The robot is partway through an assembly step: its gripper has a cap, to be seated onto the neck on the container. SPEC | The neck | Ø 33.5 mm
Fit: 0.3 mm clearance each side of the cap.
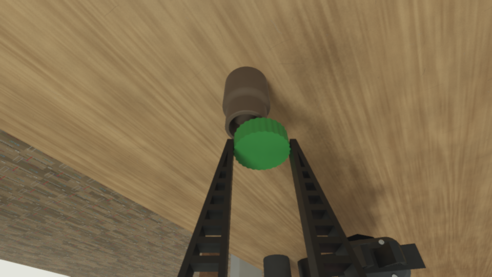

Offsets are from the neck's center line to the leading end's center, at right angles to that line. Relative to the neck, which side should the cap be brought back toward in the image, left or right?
Left
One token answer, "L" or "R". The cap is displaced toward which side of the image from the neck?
R
